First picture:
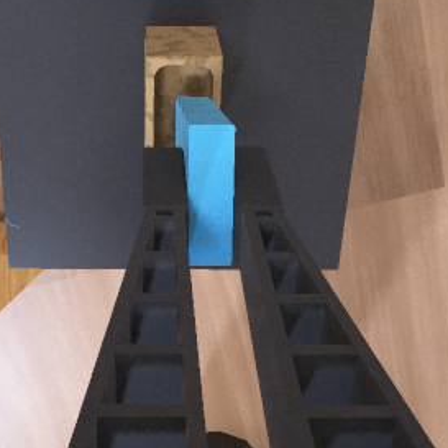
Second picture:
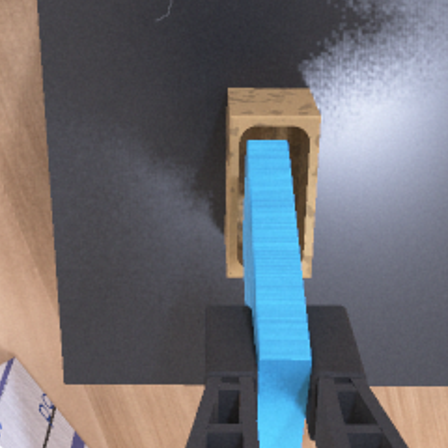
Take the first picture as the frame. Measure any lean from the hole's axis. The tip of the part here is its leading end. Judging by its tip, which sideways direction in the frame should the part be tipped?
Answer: Right
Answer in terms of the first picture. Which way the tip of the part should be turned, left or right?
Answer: It should be turned to the right.
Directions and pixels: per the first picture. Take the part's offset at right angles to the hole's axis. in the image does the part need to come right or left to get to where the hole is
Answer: left
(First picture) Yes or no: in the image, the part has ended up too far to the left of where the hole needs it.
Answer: No
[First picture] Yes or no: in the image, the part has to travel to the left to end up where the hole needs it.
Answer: Yes
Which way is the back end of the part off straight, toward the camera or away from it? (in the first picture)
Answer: Toward the camera, by 17°.
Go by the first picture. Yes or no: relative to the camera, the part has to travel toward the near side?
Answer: Yes
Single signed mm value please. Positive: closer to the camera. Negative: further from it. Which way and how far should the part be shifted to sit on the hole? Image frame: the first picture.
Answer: 3.7
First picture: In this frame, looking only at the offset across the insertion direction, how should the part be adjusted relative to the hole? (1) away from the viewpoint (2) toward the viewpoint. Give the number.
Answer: 2
